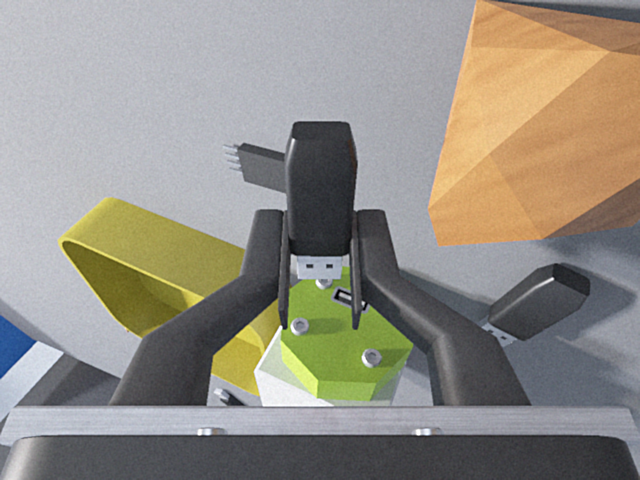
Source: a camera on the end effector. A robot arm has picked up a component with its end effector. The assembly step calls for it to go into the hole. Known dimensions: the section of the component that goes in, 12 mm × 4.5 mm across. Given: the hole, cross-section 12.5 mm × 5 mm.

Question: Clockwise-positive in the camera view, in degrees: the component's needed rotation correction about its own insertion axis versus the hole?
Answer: 25°
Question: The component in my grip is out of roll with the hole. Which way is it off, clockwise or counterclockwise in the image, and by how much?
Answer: Counterclockwise, by 25°.
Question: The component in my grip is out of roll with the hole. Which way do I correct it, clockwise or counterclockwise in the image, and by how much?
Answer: Clockwise, by 25°.
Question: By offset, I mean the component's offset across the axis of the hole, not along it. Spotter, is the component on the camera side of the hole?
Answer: Yes
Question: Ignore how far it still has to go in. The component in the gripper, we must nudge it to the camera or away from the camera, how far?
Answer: Away from the camera, 13.2 mm.
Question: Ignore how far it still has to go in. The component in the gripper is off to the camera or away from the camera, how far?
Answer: To the camera, 13.2 mm.
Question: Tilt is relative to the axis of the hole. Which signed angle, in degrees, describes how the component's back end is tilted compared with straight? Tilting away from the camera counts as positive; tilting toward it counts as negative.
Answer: +4°
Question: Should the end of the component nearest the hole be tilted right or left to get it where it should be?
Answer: left
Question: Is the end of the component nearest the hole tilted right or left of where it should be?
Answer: right
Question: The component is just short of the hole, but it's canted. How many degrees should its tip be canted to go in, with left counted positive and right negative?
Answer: +2°
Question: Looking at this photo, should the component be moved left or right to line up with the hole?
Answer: It should be moved right.
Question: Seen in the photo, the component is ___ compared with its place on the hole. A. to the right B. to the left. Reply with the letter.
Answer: B
